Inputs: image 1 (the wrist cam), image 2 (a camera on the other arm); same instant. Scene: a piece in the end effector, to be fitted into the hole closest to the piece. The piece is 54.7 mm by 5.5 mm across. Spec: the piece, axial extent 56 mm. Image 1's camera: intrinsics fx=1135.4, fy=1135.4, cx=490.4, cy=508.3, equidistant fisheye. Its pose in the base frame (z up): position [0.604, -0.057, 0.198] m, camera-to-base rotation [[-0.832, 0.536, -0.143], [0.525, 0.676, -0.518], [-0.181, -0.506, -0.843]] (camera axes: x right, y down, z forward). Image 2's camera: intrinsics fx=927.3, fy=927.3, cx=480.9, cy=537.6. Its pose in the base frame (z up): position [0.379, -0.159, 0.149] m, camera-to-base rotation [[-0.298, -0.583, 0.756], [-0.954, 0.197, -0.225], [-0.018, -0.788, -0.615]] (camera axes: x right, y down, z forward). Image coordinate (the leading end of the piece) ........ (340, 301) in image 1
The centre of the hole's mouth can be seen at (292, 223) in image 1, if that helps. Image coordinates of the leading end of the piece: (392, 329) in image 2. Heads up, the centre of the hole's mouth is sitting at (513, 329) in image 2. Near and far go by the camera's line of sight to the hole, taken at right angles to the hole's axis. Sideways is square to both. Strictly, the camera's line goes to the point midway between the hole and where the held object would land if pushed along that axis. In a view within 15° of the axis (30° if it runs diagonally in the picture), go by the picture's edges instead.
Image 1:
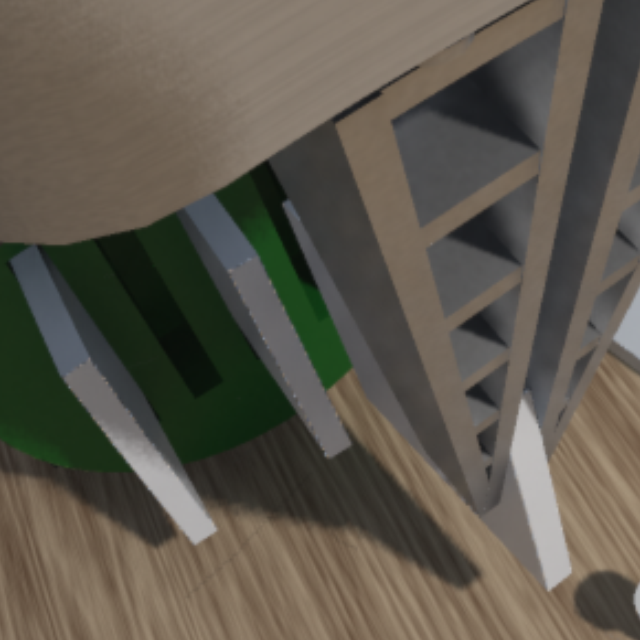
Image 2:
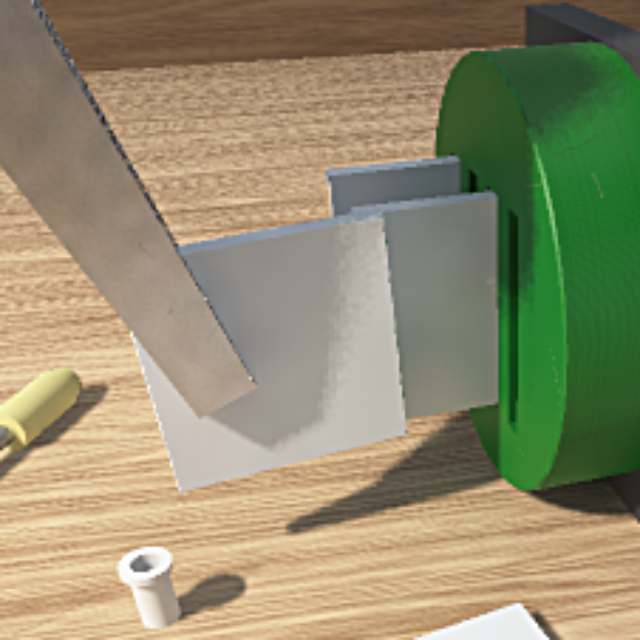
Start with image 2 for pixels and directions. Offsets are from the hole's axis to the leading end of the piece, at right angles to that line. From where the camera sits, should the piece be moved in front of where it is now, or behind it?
in front
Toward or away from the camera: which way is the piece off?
Away from the camera
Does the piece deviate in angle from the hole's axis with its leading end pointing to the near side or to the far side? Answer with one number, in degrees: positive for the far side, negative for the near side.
4
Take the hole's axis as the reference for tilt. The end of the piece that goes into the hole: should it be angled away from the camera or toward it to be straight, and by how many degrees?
Toward the camera, 4°
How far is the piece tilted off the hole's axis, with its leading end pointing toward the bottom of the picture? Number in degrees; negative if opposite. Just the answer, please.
-4
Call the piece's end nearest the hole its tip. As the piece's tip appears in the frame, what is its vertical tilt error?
Tip tilted up
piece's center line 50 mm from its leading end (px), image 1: (514, 476)
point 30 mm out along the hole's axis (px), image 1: (361, 308)
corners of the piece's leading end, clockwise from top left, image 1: (281, 203), (309, 184), (388, 381), (366, 397)
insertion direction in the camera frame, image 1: [-0.52, -0.68, 0.52]
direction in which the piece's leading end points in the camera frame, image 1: [-0.60, -0.64, 0.48]
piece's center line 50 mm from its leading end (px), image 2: (176, 377)
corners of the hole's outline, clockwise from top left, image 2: (508, 207), (518, 217), (517, 436), (508, 423)
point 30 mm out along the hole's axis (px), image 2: (391, 348)
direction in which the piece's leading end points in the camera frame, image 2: [0.92, -0.27, 0.28]
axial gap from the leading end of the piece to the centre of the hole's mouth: 29 mm
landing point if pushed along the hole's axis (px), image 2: (509, 311)
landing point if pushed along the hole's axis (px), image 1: (275, 218)
